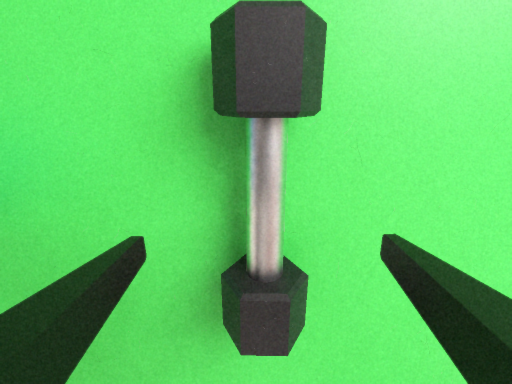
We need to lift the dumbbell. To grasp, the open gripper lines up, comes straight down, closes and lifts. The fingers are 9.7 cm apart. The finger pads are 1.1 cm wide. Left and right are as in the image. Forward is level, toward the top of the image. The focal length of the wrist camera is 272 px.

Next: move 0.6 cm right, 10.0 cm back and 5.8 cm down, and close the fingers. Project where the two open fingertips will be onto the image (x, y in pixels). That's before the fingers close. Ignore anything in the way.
[202, 327] and [335, 327]

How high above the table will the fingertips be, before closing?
2.4 cm

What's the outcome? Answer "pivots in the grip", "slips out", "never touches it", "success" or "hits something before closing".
slips out

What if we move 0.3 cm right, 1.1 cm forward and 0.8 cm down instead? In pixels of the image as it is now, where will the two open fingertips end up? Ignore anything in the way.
[155, 215] and [383, 213]

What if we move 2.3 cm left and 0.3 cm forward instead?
[88, 239] and [324, 237]

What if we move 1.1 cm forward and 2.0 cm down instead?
[160, 205] and [366, 203]

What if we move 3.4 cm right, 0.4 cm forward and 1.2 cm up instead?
[224, 253] and [492, 251]

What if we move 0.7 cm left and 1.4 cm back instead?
[133, 274] and [360, 273]

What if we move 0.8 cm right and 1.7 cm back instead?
[169, 281] and [395, 280]

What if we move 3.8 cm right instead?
[237, 247] and [476, 245]
